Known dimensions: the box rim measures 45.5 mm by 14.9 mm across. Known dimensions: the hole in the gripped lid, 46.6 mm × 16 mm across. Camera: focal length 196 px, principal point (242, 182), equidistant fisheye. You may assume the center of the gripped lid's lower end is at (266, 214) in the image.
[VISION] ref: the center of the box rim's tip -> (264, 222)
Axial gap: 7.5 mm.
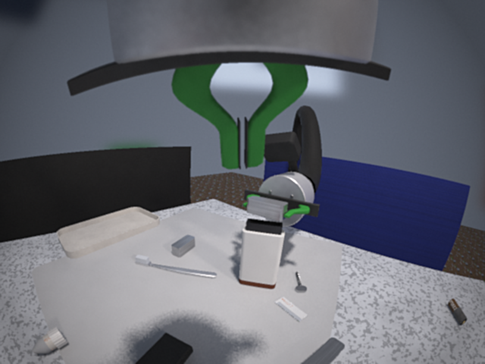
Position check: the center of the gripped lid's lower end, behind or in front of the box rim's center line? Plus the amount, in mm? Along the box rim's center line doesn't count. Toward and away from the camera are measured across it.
Unclear from this view: probably between 3 mm behind and 17 mm behind. I'd look again from closer, or from another side.
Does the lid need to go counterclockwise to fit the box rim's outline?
Yes
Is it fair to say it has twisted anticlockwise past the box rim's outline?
No
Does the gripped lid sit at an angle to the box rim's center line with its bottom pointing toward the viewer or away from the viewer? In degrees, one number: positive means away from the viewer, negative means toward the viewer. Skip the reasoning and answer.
-2
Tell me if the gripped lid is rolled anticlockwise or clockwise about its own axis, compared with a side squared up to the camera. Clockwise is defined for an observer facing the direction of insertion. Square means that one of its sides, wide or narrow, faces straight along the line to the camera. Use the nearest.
Clockwise
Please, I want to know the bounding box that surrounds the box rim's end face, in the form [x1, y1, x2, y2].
[245, 218, 282, 227]
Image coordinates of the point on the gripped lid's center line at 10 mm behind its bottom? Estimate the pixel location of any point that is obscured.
(266, 207)
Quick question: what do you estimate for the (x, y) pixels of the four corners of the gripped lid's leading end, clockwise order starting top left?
(245, 212), (252, 208), (287, 217), (281, 221)
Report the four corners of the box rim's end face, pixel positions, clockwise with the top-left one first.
(247, 218), (282, 222), (282, 227), (245, 222)
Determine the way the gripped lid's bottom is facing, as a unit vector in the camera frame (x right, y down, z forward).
[-0.06, 0.98, 0.18]
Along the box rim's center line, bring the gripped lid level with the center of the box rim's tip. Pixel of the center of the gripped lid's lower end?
(265, 220)
